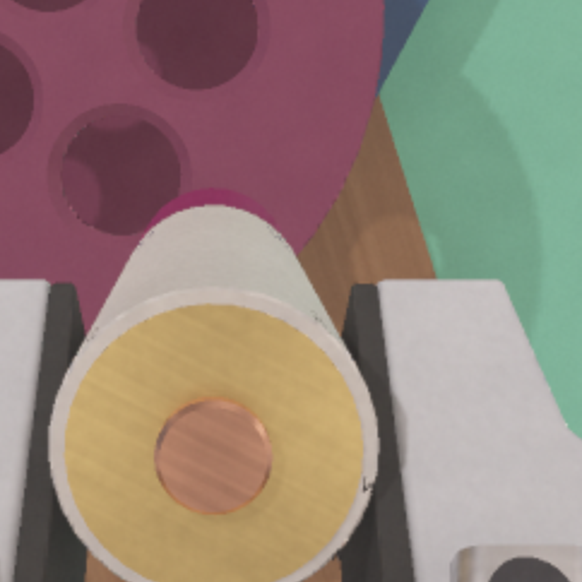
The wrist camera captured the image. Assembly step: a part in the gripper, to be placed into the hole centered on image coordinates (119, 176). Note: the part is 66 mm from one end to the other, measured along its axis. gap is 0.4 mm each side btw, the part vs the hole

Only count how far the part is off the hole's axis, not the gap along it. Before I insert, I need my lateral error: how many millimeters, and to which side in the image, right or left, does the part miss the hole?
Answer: 15 mm, right

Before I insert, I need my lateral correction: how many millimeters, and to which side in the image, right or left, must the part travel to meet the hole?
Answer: 15 mm, left

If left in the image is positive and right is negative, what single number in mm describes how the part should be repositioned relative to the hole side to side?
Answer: +15 mm

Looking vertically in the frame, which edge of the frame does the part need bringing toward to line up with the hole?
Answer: The top edge
